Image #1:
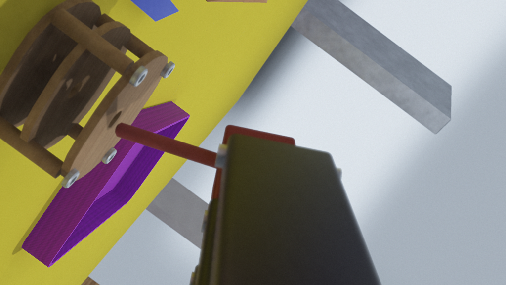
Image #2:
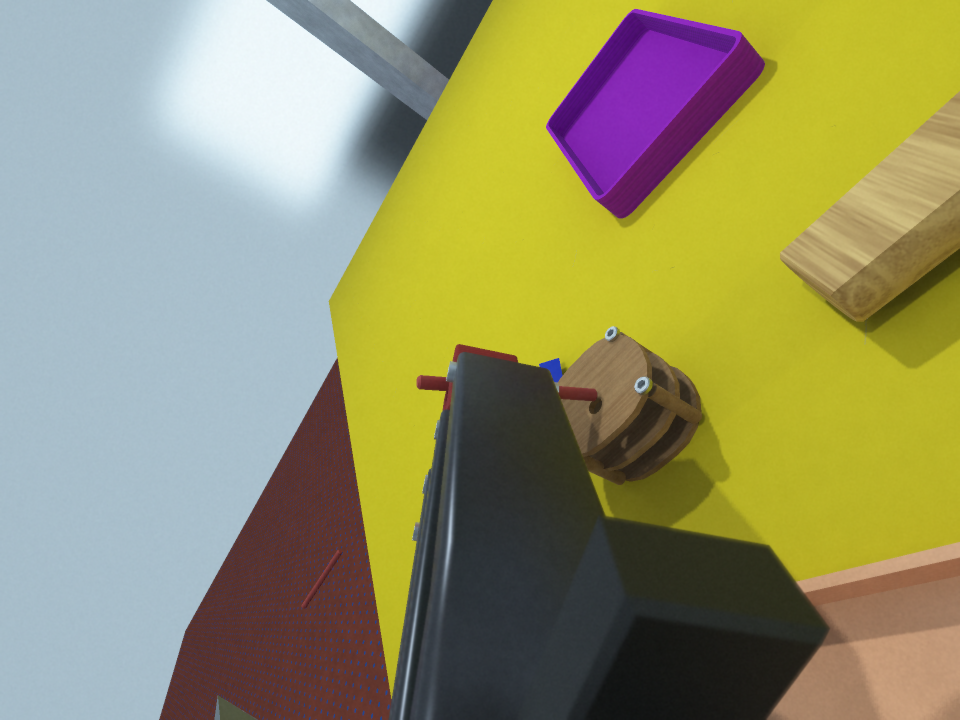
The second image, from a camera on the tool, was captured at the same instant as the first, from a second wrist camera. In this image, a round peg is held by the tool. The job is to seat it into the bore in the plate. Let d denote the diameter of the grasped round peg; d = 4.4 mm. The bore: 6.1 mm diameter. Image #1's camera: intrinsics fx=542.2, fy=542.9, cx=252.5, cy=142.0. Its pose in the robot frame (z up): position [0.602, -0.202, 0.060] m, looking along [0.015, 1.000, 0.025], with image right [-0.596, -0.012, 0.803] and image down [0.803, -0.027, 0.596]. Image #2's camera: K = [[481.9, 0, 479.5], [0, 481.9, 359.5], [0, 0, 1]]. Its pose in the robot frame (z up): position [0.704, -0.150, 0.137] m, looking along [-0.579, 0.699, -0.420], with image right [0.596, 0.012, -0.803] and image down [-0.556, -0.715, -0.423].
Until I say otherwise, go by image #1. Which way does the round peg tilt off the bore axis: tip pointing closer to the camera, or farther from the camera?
Farther
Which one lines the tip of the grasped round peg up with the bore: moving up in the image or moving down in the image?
Up
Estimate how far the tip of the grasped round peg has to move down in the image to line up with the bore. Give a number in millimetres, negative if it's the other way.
-2
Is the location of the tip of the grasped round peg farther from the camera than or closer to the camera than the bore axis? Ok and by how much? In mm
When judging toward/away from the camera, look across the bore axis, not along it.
3 mm farther
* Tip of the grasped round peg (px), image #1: (117, 128)
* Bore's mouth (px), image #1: (114, 119)
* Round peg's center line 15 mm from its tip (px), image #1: (164, 143)
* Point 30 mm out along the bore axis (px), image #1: (198, 181)
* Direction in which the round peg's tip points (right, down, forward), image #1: [-0.94, -0.29, 0.15]
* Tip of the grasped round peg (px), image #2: (595, 395)
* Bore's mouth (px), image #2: (595, 406)
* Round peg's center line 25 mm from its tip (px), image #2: (529, 390)
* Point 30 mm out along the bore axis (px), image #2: (529, 369)
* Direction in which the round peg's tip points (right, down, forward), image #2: [0.94, 0.09, 0.32]
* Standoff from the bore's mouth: 2 mm
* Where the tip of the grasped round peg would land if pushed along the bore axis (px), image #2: (598, 397)
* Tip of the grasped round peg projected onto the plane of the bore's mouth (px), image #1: (112, 125)
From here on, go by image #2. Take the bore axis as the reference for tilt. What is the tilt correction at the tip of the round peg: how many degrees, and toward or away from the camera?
4° away from the camera
